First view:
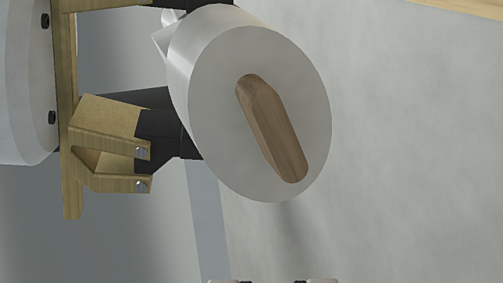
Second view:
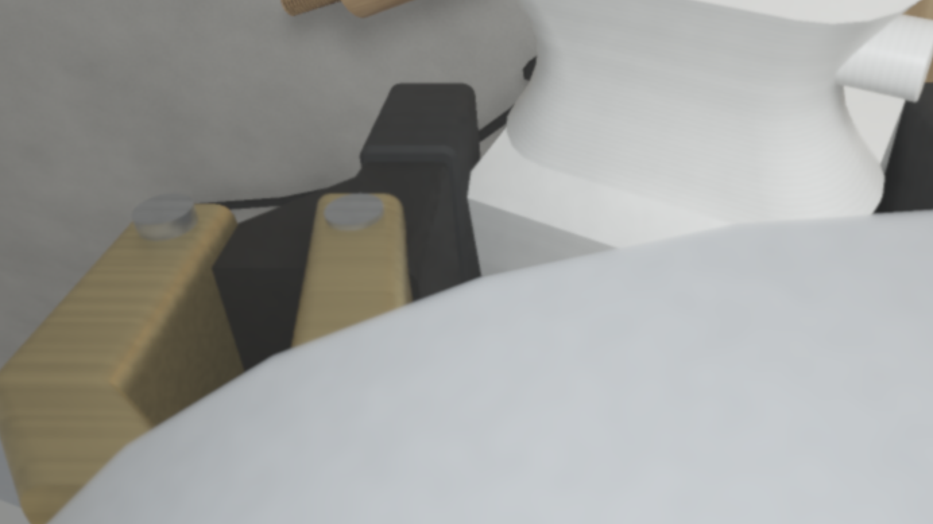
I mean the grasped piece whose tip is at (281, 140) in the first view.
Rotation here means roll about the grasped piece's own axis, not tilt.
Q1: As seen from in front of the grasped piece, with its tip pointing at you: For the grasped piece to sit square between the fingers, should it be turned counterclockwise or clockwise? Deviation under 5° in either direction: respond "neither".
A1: clockwise

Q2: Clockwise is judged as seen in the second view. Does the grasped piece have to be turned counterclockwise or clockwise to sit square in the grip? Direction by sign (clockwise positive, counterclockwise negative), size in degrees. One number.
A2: -27

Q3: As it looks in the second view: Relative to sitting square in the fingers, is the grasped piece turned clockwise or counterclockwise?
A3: clockwise
